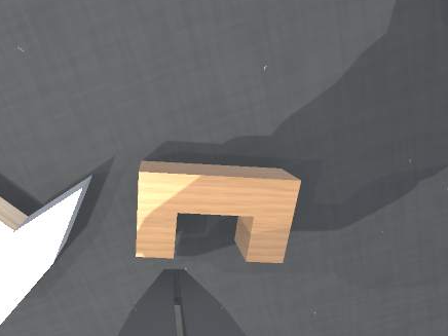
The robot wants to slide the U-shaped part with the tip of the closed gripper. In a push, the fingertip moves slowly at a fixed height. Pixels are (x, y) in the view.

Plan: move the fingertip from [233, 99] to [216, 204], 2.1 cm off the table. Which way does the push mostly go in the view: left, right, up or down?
down

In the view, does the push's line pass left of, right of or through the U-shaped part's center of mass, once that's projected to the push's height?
Through it

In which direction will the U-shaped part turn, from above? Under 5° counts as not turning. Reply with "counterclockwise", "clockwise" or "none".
none
